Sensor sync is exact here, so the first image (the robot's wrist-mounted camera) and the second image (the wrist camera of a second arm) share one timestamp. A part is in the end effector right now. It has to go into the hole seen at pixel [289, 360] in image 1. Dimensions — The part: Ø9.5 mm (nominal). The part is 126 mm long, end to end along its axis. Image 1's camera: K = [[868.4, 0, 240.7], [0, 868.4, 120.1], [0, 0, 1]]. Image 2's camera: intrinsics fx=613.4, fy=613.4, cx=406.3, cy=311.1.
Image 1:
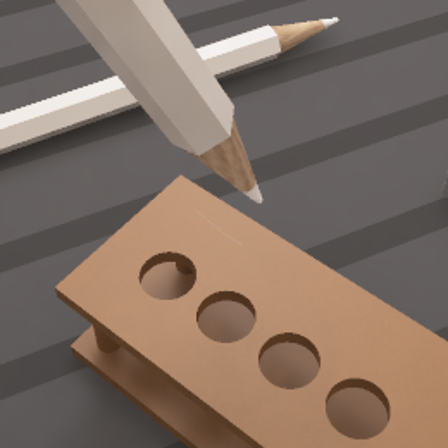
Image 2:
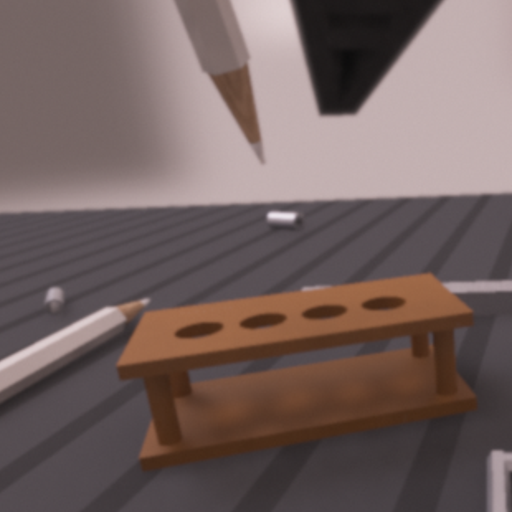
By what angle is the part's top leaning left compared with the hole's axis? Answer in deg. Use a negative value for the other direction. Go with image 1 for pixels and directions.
21
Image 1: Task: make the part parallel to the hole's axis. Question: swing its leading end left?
Yes
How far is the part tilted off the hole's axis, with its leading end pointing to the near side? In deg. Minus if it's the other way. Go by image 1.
-11
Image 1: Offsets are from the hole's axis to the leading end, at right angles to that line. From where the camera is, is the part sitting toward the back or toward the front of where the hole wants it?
back
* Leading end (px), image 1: (259, 200)
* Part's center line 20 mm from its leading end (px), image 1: (206, 128)
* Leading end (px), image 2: (263, 163)
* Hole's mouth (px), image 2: (324, 311)
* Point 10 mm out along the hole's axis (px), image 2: (319, 269)
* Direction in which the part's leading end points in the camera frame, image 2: [0.18, 0.74, 0.65]
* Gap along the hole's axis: 34 mm
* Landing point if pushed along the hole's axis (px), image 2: (285, 314)
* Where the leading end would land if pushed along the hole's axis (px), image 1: (256, 323)
